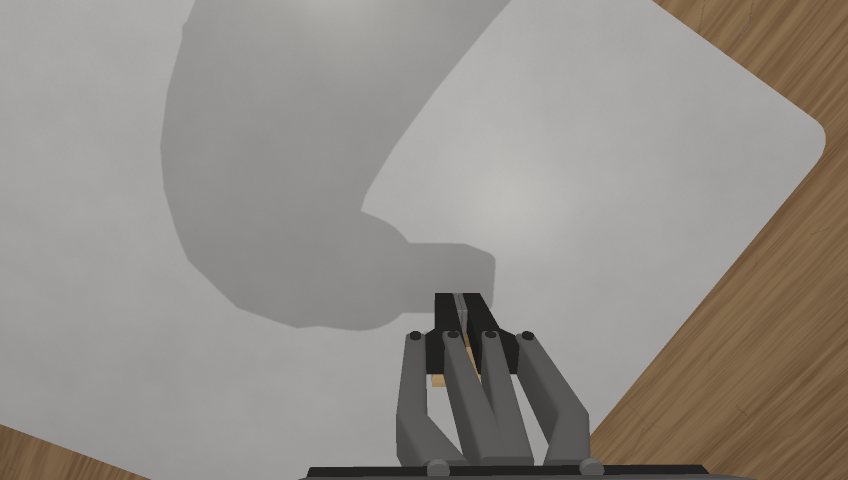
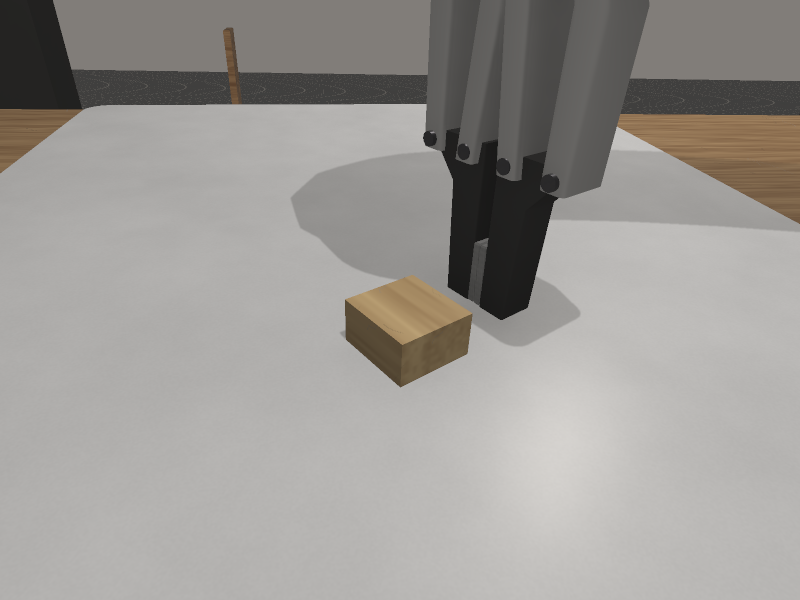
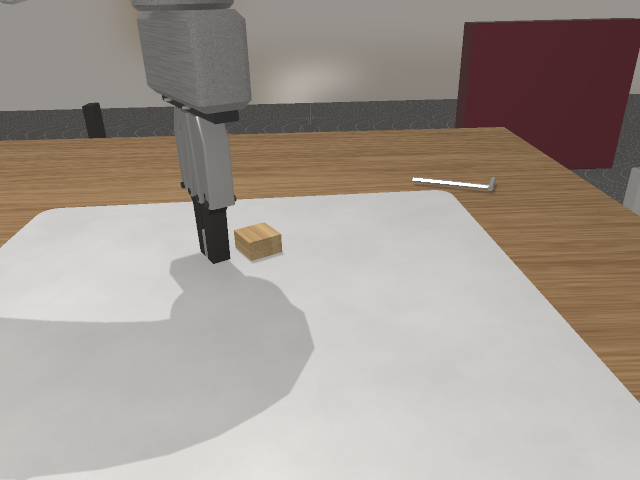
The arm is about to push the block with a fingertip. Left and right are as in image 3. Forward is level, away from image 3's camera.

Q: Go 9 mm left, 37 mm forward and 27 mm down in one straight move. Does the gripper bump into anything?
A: Yes.
